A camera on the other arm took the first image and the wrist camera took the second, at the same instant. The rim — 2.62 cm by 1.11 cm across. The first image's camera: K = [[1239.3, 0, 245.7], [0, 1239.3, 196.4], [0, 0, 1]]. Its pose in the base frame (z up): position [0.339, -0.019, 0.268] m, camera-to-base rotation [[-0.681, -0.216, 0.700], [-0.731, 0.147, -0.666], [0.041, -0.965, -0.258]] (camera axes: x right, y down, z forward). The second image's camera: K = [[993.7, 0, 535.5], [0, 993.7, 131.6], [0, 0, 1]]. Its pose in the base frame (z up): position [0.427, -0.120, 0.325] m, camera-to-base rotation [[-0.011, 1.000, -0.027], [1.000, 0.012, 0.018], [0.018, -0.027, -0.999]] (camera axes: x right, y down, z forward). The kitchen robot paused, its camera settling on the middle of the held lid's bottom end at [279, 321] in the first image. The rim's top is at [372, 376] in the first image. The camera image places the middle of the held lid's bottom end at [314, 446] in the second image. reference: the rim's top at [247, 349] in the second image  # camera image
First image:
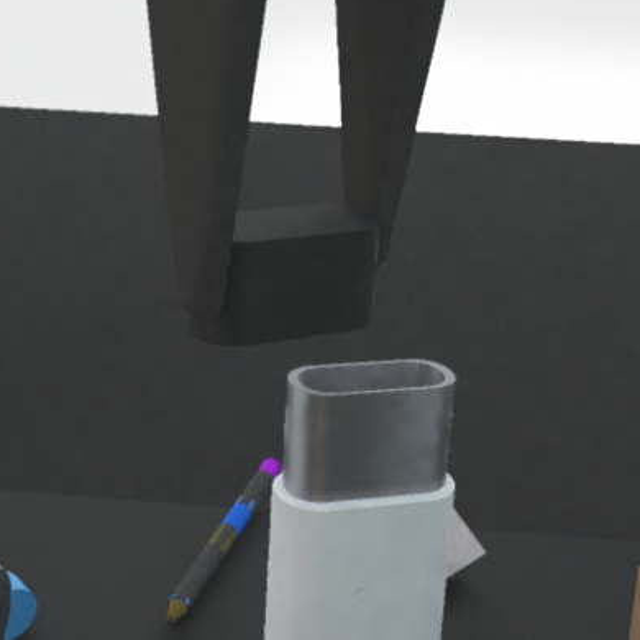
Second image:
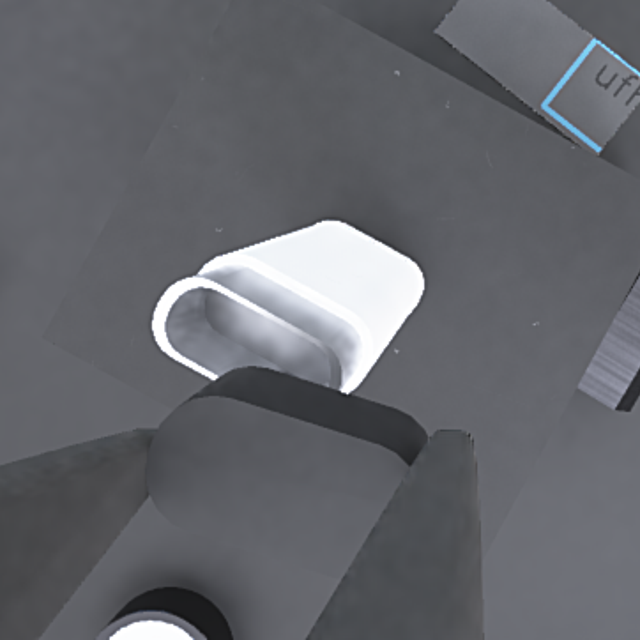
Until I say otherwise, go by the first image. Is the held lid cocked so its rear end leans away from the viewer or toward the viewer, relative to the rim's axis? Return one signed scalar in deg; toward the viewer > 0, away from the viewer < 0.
0
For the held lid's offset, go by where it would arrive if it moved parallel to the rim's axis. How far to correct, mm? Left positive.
-14.5 mm
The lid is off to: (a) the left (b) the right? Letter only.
a
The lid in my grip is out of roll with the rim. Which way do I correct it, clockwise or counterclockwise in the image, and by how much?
Clockwise, by 11°.
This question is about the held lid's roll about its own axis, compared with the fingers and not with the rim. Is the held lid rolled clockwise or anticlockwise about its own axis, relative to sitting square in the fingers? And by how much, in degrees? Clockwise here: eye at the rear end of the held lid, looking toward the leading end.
clockwise, 17°
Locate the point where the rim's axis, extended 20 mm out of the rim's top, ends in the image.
[381, 251]
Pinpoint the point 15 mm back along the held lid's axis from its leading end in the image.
[284, 226]
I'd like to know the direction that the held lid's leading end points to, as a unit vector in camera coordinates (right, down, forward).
[-0.04, 0.97, 0.26]
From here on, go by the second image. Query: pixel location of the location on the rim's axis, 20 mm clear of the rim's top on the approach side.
[198, 384]
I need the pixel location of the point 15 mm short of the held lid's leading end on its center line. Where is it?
[285, 486]
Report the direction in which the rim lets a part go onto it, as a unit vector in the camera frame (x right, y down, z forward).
[-0.02, 0.03, 1.00]
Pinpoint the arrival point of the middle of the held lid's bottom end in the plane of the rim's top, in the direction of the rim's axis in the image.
[327, 427]
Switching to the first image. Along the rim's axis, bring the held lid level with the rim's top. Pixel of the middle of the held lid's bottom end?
[276, 372]
